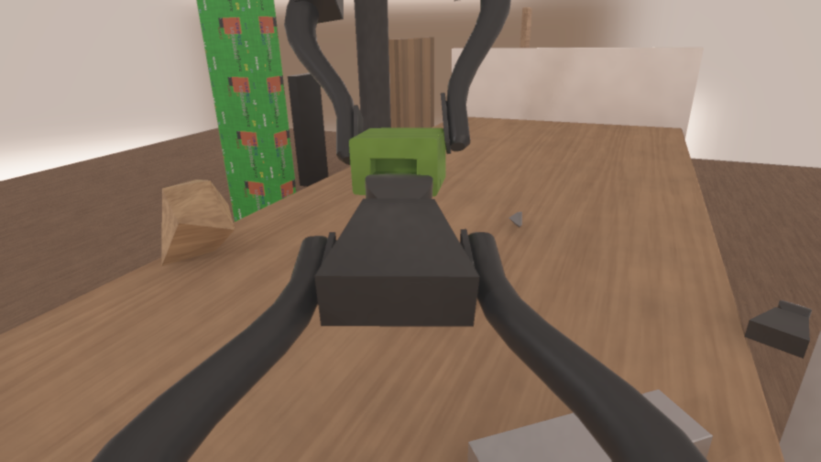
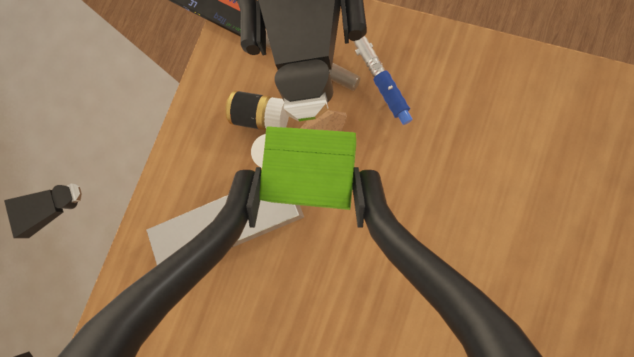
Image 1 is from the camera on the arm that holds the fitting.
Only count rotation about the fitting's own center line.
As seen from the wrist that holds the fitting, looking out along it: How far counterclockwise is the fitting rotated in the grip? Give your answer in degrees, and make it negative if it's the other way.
-2
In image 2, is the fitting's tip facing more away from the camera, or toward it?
toward
